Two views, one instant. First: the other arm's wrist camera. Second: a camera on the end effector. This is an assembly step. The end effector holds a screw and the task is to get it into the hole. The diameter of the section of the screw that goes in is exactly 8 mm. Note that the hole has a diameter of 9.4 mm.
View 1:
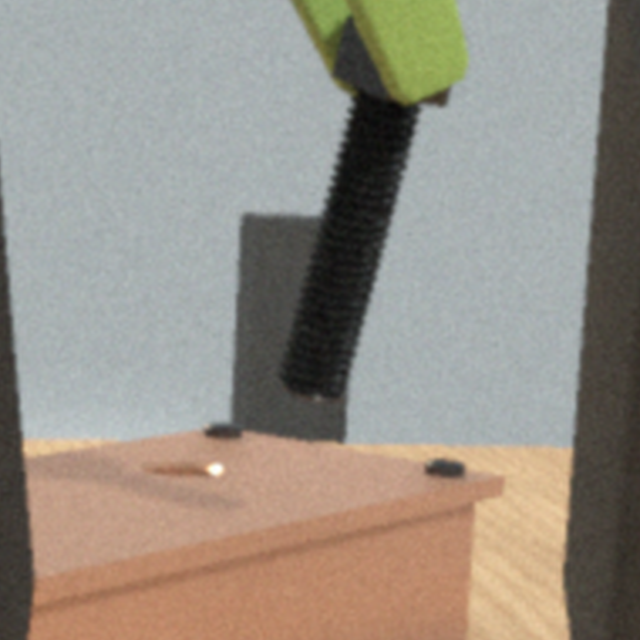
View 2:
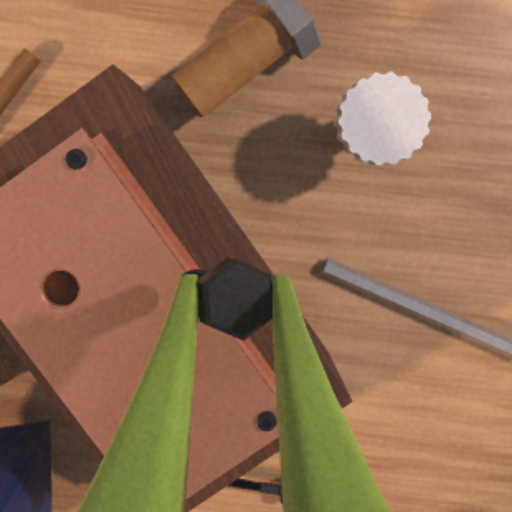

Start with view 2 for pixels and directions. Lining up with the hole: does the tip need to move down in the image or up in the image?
Down

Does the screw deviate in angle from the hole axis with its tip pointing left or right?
Left

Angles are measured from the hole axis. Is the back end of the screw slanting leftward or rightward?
It slants rightward.

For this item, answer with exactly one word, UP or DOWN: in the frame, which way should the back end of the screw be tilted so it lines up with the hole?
DOWN

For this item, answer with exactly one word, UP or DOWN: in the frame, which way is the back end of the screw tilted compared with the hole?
UP

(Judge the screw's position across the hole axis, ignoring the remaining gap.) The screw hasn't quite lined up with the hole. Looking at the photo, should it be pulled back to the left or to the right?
It should be pulled back to the left.
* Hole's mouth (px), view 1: [180, 468]
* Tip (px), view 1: [310, 389]
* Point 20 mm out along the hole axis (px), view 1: [188, 307]
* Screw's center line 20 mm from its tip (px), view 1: [355, 219]
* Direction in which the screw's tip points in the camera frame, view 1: [-0.24, 0.92, 0.30]
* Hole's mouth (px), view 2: [60, 289]
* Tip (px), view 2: [194, 286]
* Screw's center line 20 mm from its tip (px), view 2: [212, 291]
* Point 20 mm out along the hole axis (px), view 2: [37, 305]
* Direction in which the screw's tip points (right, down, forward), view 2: [-0.24, 0.01, 0.97]
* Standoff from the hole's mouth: 15 mm
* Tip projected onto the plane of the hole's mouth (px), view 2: [197, 275]
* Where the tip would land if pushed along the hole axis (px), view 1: [303, 526]

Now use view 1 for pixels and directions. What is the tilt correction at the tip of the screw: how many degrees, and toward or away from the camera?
11.5° toward the camera

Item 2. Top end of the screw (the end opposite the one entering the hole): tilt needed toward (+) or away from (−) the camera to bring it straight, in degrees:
-11.5°

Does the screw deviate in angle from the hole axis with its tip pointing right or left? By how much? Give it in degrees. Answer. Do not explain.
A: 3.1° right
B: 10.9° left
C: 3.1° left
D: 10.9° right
B
